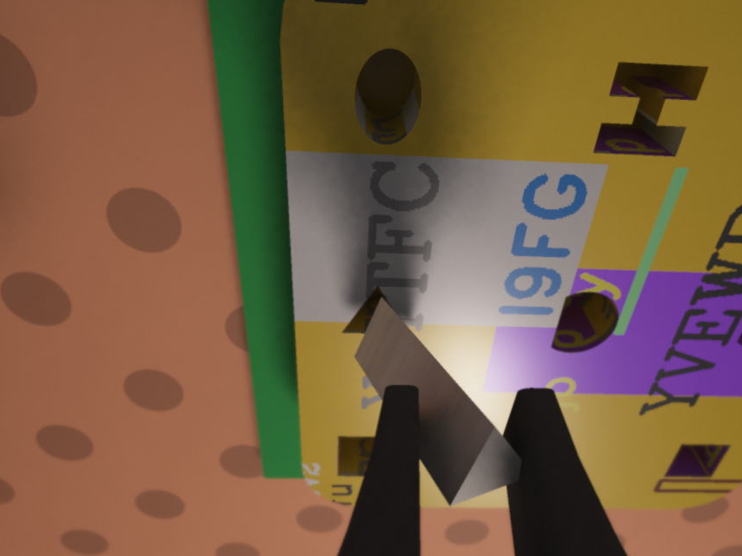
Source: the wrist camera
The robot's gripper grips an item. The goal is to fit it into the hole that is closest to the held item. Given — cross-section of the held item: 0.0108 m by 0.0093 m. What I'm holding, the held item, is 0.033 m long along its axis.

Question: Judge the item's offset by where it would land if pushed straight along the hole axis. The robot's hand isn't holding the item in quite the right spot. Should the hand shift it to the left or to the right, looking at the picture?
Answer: It should shift it to the left.
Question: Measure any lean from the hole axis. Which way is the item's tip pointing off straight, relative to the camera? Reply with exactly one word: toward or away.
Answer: away
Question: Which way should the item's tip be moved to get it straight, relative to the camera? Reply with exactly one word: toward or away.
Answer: toward
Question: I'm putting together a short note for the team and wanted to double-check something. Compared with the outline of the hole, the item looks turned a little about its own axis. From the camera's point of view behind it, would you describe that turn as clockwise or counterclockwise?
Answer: Counterclockwise
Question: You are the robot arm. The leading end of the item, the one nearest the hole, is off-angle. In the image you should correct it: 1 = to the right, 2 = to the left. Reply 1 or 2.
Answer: 1
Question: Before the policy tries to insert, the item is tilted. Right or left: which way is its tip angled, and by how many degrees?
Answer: Left, 19.9 degrees
